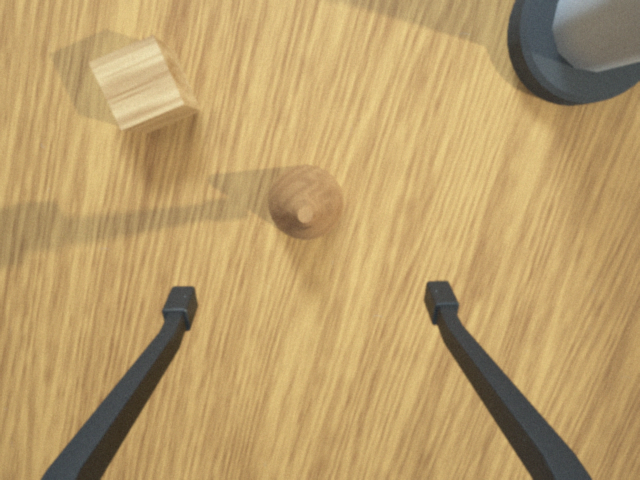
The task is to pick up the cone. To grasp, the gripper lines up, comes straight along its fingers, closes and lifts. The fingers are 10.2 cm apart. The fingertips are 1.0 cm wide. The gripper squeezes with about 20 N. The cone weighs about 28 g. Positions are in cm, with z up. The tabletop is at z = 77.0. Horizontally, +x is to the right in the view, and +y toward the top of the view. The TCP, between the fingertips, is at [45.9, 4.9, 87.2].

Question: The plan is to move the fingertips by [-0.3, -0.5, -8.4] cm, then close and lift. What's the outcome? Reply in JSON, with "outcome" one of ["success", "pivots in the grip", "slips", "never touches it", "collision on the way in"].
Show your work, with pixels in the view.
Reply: Open fingertips: [225, 260] and [384, 257]
Their height above the table: 1.8 cm
Way in: clear.
Between the pads: nothing. They close 1.4 cm to the side of it.
Answer: {"outcome": "never touches it"}
